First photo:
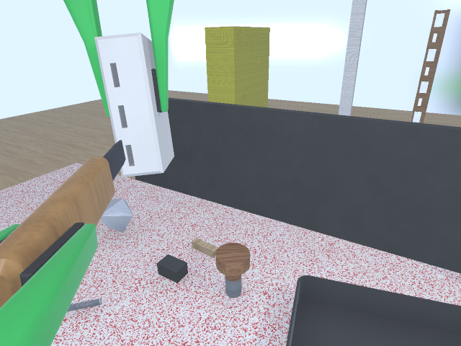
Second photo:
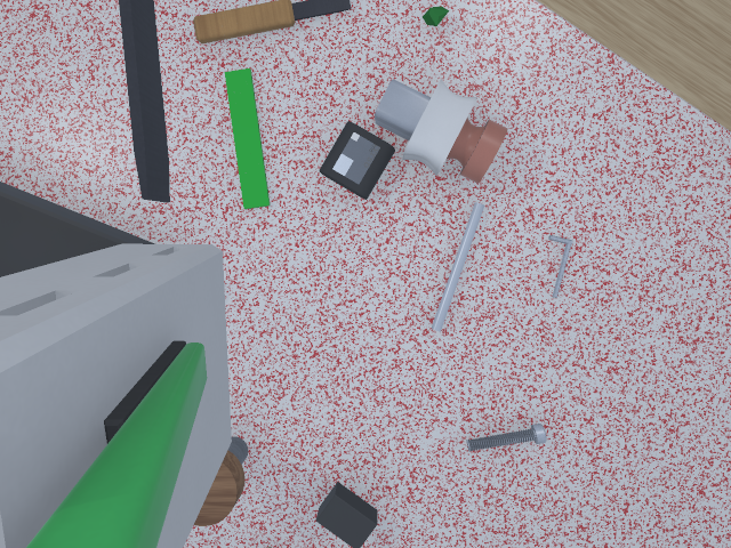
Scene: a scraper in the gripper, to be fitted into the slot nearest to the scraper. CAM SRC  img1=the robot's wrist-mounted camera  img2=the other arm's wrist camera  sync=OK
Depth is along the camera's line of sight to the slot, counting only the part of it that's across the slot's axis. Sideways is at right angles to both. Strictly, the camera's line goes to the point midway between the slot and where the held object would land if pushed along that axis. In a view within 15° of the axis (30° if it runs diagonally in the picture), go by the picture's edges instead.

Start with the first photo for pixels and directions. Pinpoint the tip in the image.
(122, 149)
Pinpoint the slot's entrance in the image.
(130, 155)
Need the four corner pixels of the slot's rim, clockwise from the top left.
(125, 145), (130, 144), (134, 165), (129, 166)
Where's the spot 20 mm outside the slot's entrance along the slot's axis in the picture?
(118, 164)
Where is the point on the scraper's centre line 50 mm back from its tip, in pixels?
(92, 188)
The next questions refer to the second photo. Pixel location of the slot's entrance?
(170, 250)
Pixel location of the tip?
(156, 200)
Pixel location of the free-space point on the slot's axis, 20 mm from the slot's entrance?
(163, 145)
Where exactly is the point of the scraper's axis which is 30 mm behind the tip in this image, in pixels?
(140, 29)
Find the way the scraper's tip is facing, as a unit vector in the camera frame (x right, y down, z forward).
[0.06, 0.99, 0.09]
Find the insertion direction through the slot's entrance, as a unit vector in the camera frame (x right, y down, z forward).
[-0.01, 0.98, 0.19]
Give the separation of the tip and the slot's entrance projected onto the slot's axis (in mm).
10 mm
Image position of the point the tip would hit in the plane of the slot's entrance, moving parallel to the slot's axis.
(160, 254)
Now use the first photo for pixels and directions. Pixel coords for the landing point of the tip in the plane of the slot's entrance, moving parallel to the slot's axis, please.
(128, 146)
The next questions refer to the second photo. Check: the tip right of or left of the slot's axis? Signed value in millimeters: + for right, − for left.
-2
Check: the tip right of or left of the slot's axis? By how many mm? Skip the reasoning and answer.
Left, 2 mm
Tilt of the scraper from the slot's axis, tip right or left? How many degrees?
Right, 1°
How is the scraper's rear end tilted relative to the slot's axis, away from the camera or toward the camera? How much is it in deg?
Away, 7°
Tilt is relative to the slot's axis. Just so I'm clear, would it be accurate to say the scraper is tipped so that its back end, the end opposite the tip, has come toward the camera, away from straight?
No
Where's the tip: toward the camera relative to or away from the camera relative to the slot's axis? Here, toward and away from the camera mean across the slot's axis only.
Toward
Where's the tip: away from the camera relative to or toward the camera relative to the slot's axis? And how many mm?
Toward, 5 mm
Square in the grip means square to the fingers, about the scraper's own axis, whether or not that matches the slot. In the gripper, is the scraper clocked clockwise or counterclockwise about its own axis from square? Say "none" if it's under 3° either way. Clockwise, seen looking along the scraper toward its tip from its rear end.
Counterclockwise
